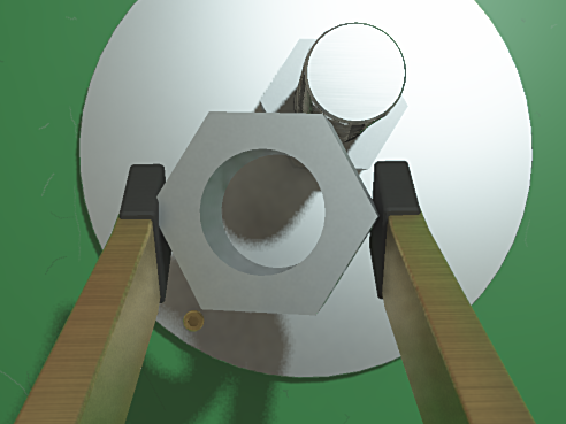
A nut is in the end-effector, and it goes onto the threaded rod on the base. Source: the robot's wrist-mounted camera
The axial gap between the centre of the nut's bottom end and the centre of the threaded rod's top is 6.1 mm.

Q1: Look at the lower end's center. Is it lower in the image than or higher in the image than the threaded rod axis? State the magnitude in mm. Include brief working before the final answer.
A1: Lower end at (277, 210), threaded rod at (355, 72)
Gap along the axis ≈ 6.1 mm
Pushed straight on, it lands at (276, 210)
Its miss has a component of 138.2 px down in the image
Scale that way ≈ 4.47 px/mm
Offset = 138.2 / 4.47 = 30.9 mm
=> 30.9 mm lower

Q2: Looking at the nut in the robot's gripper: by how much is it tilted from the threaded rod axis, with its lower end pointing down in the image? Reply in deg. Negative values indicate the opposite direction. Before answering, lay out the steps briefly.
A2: Lower end at (277, 210)
20 mm back along its center line: (262, 212)
If it were straight, that would be at (277, 212)
The difference has a component of 0.7 px up in the image
At about 5.19 px/mm, that's 0.7 / 5.19 = 0.1 mm
Its upper end leans asin(0.1 / 20) = 0° that way
=> 0

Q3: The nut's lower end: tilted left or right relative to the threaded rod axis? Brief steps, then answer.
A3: Lower end at (277, 210)
20 mm back along its center line: (262, 212)
If it were straight, that would be at (277, 212)
The difference has a component of 15.8 px left
At about 5.19 px/mm, that's 15.8 / 5.19 = 3.0 mm
Its upper end leans asin(3.0 / 20) = 9° that way, so its lower end points right
=> right
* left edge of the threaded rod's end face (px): (307, 72)
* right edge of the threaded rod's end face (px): (404, 72)
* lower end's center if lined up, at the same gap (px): (358, 68)
